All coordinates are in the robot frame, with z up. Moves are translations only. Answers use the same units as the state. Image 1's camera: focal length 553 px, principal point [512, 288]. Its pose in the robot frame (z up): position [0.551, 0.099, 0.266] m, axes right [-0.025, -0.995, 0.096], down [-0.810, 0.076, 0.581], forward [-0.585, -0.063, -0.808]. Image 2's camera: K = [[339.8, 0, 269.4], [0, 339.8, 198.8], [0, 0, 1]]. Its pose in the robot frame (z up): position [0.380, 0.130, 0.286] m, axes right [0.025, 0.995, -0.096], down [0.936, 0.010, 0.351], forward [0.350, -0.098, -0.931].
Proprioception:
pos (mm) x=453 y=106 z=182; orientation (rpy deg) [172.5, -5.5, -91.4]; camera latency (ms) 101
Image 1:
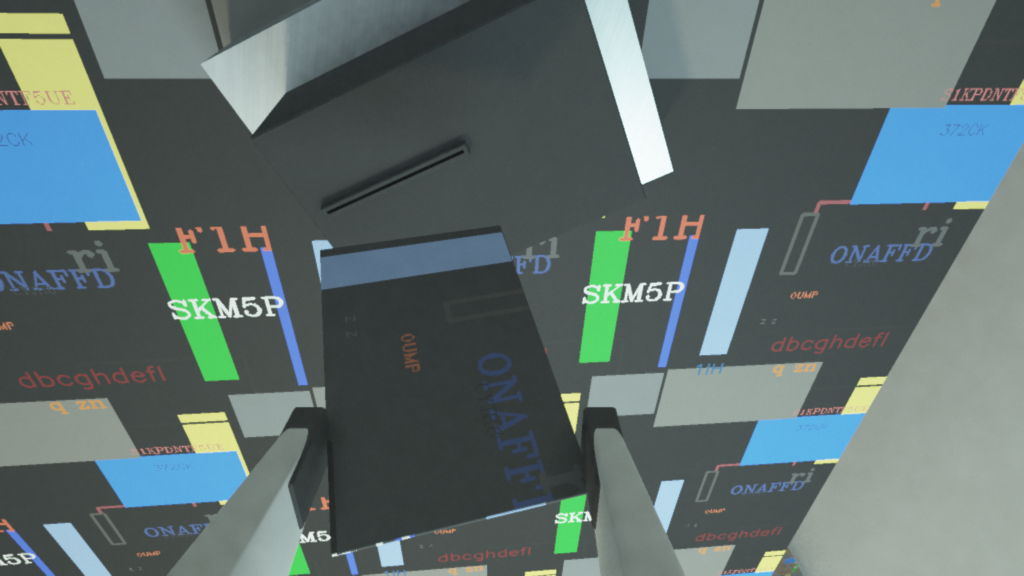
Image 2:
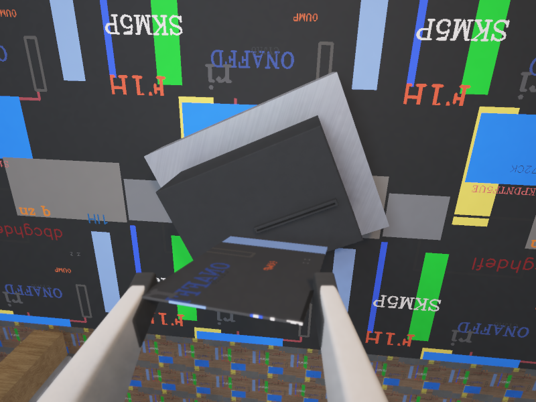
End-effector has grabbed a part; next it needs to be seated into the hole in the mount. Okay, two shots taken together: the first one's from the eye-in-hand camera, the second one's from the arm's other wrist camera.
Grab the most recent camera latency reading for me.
101 ms
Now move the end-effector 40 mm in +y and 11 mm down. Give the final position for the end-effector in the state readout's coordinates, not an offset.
x=453 y=146 z=171
